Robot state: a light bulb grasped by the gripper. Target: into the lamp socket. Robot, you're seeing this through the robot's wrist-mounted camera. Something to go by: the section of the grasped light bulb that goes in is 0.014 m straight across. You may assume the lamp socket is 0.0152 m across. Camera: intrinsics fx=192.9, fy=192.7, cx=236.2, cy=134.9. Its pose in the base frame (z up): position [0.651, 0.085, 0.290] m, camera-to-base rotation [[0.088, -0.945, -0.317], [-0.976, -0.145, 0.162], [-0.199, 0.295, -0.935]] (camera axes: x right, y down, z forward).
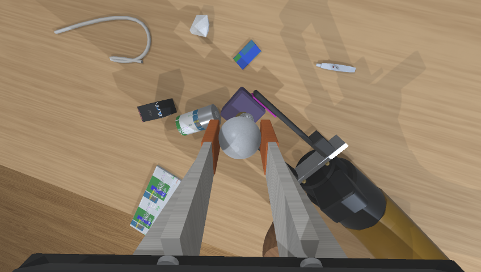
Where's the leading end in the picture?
(246, 119)
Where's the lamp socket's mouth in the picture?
(242, 119)
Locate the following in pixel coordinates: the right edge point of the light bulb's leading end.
(254, 120)
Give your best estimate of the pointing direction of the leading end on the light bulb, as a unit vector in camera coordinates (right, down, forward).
[0.18, -0.47, 0.86]
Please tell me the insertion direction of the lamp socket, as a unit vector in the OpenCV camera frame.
[0.02, -0.43, 0.90]
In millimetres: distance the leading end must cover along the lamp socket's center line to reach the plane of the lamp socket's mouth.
Hard to tell at this size: probably 7 to 27 mm. A closer look would settle it.
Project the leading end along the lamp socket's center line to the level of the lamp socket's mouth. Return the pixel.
(245, 111)
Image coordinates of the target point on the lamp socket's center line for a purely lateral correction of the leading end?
(243, 128)
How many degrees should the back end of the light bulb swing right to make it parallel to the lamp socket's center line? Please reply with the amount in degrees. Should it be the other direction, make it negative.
10
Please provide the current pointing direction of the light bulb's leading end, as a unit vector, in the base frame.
[0.18, 0.03, -0.98]
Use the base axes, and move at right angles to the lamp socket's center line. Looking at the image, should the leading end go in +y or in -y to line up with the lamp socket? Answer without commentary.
+y
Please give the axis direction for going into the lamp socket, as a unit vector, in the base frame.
[0.12, 0.19, -0.97]
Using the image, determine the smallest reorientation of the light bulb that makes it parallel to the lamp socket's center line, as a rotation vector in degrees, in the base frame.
[9, 4, 2]
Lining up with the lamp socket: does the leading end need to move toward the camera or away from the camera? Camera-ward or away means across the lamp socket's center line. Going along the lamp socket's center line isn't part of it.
Away
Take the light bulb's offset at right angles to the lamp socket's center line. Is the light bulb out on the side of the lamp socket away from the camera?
No
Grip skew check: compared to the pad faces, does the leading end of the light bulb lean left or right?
Right
